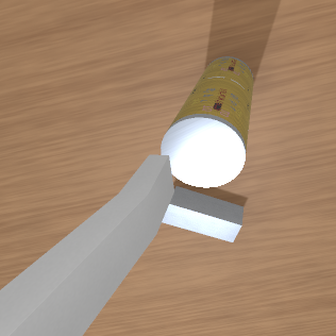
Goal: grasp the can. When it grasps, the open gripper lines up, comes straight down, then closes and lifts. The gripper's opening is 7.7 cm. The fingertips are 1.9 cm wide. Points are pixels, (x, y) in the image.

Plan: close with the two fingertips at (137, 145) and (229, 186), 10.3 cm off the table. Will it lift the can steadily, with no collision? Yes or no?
No
